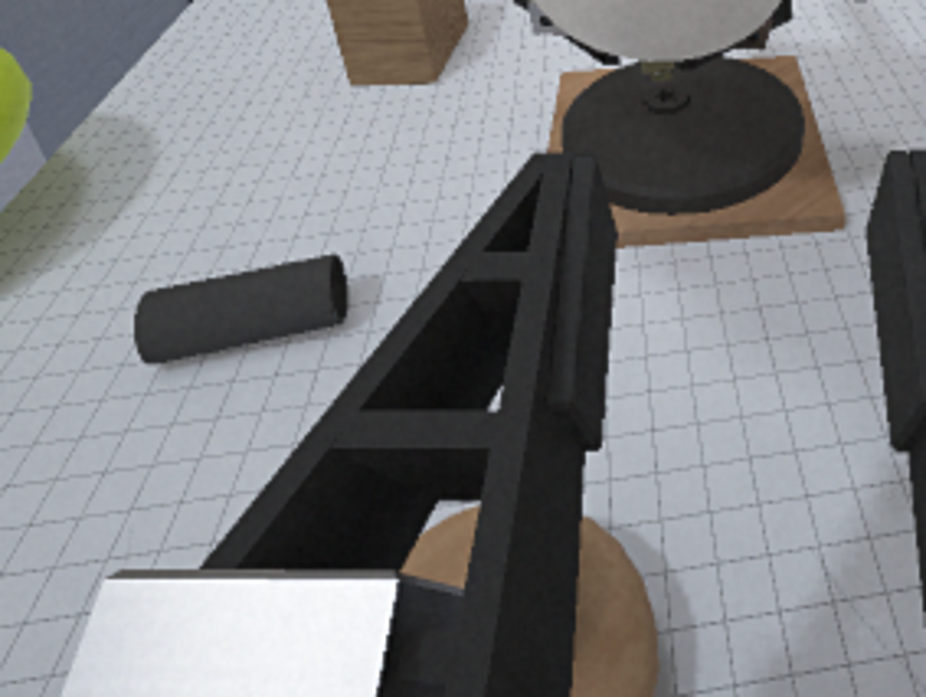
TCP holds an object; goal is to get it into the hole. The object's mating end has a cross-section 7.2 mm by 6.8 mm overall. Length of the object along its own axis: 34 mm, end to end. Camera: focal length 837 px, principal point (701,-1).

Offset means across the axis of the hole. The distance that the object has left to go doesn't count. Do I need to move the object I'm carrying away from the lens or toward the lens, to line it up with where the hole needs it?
I need to move it away from the lens.
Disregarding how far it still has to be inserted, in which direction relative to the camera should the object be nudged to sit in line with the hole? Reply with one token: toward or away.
away
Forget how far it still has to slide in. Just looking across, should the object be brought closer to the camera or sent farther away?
farther away
